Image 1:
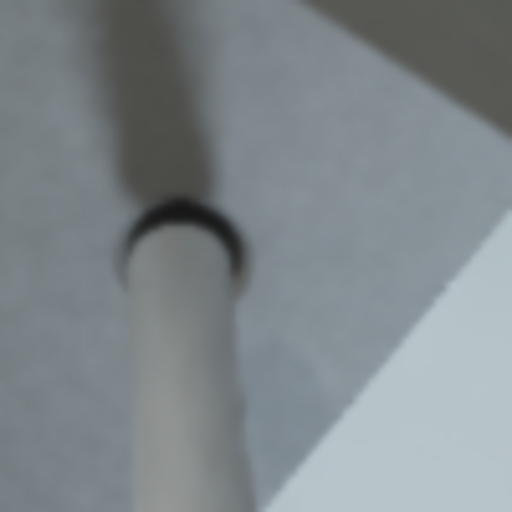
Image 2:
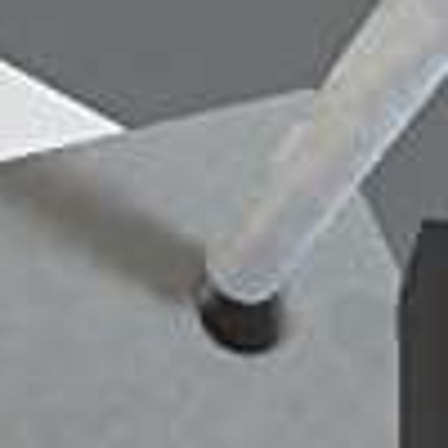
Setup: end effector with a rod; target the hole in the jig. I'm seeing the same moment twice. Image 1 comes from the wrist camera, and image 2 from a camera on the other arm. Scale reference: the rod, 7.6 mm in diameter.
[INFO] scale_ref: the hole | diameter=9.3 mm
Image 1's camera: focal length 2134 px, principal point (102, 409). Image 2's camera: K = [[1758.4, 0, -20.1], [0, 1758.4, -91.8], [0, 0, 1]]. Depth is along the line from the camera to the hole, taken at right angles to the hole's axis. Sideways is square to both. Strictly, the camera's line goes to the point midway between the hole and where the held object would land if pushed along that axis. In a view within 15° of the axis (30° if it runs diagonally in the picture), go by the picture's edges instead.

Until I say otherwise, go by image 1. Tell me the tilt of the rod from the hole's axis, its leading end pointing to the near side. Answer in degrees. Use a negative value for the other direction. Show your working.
Leading end at (178, 265)
20 mm back along its center line: (187, 410)
If it were straight, that would be at (149, 396)
The difference has a component of 6.6 px to the far side
At about 13.08 px/mm, that's 6.6 / 13.08 = 0.5 mm
Its tail end leans asin(0.5 / 20) = 1° that way, so its leading end points to the near side
Final answer: 1

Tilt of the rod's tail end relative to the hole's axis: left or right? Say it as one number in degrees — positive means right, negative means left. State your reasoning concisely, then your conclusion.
Leading end at (178, 265)
20 mm back along its center line: (187, 410)
If it were straight, that would be at (149, 396)
The difference has a component of 40.5 px right
At about 15.12 px/mm, that's 40.5 / 15.12 = 2.7 mm
Its tail end leans asin(2.7 / 20) = 8° that way, so its leading end points left
Final answer: 8

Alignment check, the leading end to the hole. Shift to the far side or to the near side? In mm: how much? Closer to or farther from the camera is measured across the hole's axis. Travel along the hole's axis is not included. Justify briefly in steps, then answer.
Image 1: leading end at (178, 265), hole at (182, 260)
Image 2: leading end at (239, 270), hole at (243, 308)
Let g be the gap along the axis, d the offset away from image 1's camera, and s the offset to the right in image 1
s ≈ -0.2 mm
In image 1 it looks 0.4 mm out along the axis: 0.44 g + 0.9 d = 0.4
In image 2 it looks 2.9 mm out along the axis: 0.46 g - 0.27 d + 0.85 s = 2.9
Solving: g = 5.4 mm, d = -2.2 mm
Final answer: far side, 2.2 mm

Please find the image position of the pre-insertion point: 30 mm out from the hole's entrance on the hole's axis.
(139, 460)

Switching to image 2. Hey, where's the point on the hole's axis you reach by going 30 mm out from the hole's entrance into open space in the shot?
(324, 174)

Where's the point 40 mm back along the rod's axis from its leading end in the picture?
(406, 46)

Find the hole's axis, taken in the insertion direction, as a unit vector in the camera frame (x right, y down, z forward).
[-0.12, 0.58, 0.81]

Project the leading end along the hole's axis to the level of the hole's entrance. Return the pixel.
(227, 293)

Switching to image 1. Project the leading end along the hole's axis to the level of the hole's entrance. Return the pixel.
(185, 233)

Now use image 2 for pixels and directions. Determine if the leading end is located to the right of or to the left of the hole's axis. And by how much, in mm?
left, 2.2 mm

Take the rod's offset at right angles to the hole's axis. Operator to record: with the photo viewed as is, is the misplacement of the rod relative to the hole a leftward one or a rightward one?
Leftward
